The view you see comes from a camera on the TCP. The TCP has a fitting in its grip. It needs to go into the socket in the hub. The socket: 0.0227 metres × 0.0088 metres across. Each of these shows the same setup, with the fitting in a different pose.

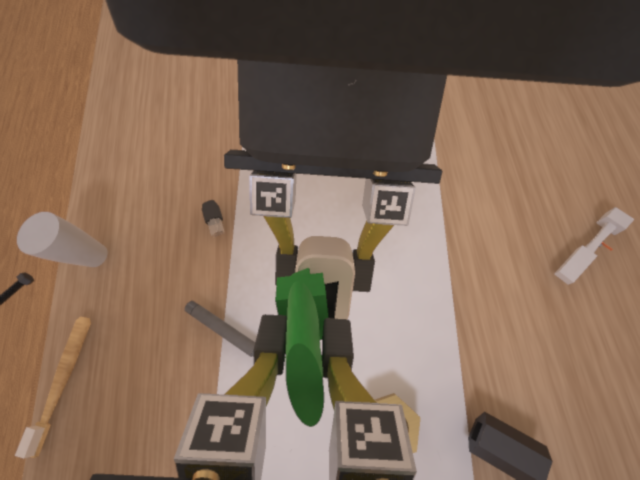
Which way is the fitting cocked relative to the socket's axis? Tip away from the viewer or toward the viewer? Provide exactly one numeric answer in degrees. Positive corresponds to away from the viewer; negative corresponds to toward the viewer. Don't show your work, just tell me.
0
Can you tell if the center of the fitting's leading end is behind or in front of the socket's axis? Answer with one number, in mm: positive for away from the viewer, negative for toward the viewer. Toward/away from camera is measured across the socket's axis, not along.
-9
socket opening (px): (327, 301)

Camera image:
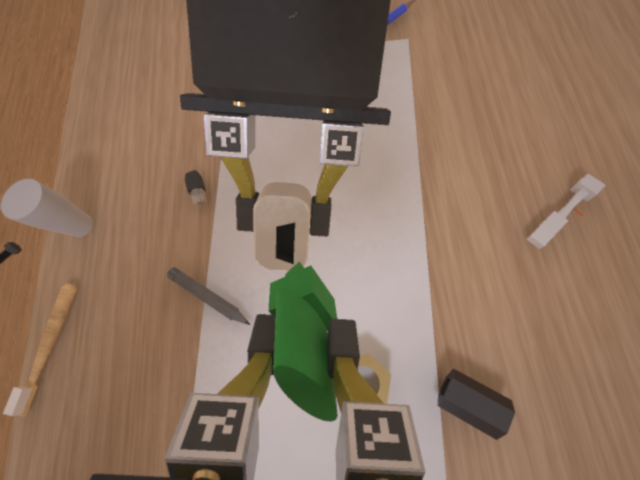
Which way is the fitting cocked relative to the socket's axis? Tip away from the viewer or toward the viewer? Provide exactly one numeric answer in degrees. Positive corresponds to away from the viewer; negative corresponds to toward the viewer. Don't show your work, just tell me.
-7
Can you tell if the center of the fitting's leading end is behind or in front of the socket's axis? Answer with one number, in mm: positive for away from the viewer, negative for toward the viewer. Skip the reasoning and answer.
5
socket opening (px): (285, 243)

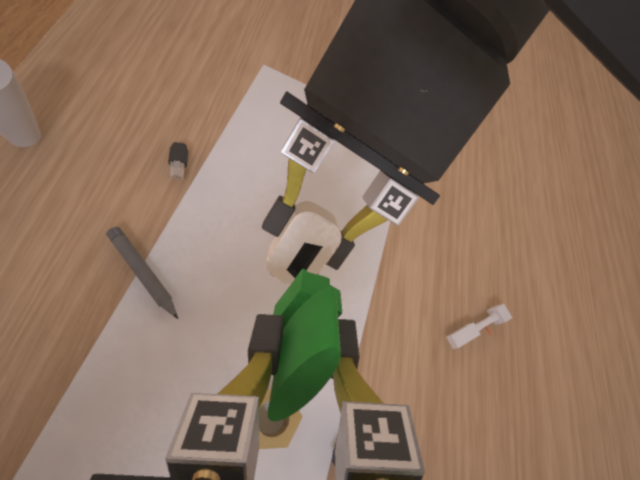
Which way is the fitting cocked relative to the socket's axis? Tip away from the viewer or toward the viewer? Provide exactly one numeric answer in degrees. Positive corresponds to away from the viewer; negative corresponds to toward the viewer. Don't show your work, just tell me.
-3
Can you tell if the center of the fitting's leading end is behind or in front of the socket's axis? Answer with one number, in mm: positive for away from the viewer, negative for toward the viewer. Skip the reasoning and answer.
4
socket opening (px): (302, 260)

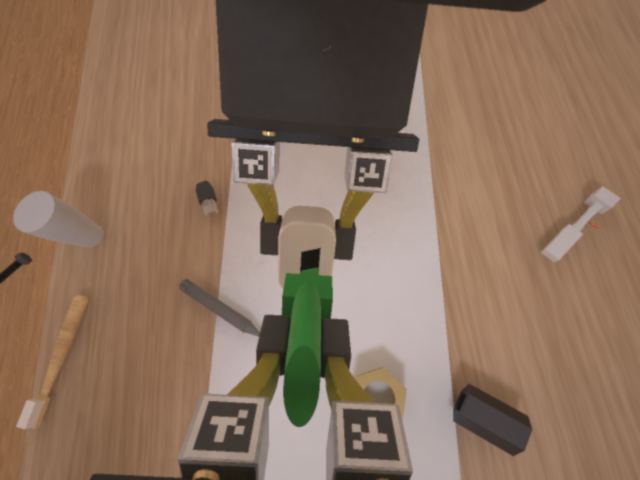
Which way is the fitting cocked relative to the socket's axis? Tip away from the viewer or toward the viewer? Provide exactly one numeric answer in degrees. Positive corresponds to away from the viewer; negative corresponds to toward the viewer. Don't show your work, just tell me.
0
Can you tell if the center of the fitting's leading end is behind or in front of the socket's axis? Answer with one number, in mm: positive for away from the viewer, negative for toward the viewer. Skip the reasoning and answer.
0
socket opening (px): (309, 268)

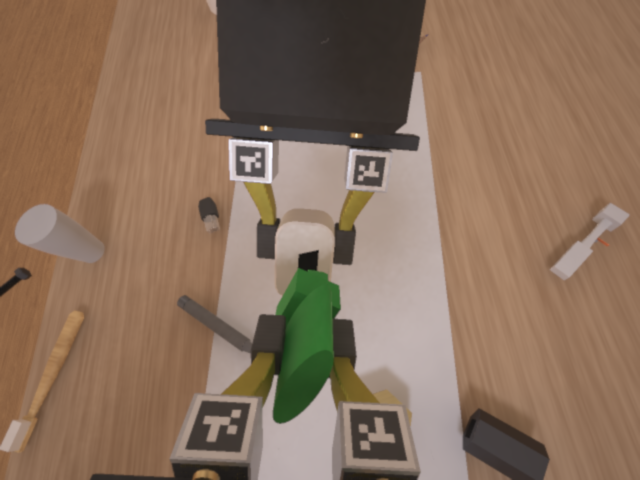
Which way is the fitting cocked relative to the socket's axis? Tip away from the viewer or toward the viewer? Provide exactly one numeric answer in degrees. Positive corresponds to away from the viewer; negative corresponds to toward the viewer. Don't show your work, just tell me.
-5
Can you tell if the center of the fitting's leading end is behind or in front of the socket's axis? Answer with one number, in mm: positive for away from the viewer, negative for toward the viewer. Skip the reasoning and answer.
2
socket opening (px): (307, 271)

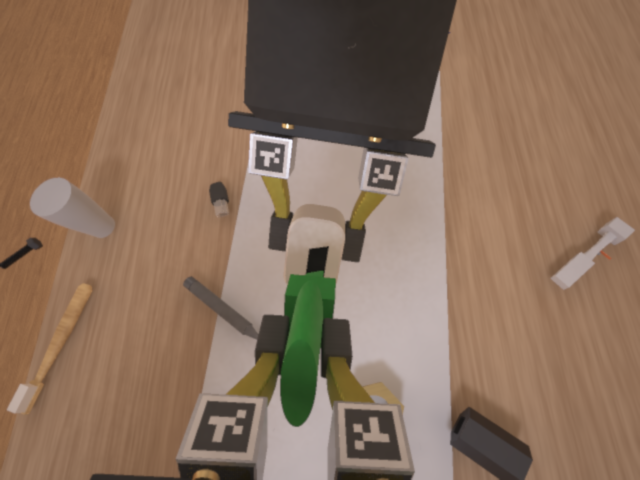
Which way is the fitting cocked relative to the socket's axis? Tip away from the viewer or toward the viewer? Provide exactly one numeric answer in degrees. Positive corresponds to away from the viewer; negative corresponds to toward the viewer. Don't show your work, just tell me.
0
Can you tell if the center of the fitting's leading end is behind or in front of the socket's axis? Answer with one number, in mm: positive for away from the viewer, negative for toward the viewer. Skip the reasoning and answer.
3
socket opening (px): (316, 266)

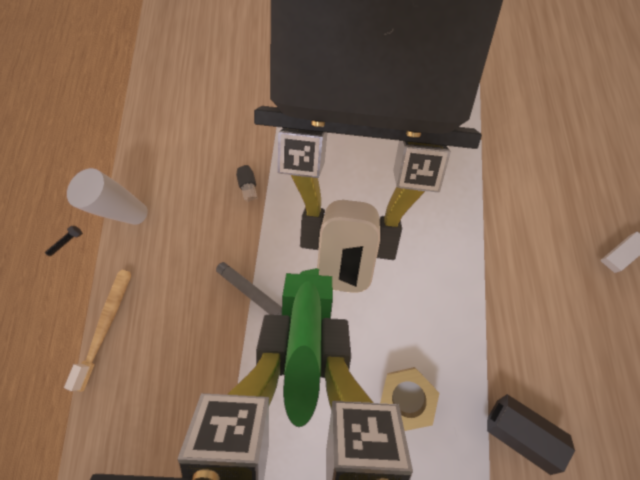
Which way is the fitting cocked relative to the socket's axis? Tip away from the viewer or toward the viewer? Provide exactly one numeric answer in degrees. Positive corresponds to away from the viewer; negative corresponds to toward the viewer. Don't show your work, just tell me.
3
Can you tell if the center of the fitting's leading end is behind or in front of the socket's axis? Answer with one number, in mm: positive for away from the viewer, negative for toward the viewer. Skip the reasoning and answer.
6
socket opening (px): (350, 266)

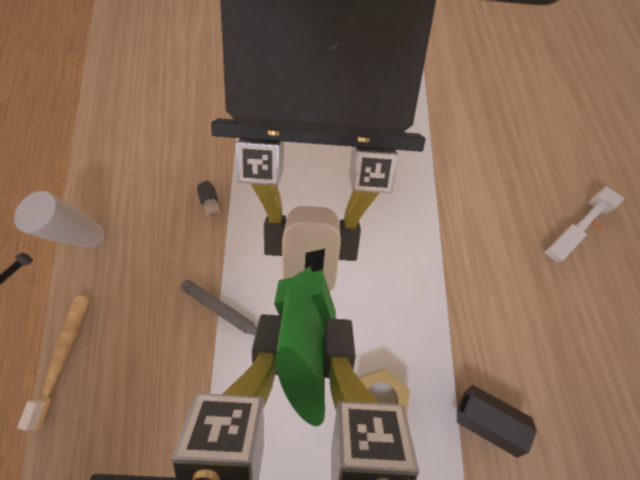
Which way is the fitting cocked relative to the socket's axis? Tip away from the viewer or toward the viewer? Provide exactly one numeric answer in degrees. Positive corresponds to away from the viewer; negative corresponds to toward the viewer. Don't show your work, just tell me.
0
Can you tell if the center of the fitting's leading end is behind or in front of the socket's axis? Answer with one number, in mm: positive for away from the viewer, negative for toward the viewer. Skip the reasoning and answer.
1
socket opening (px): (313, 269)
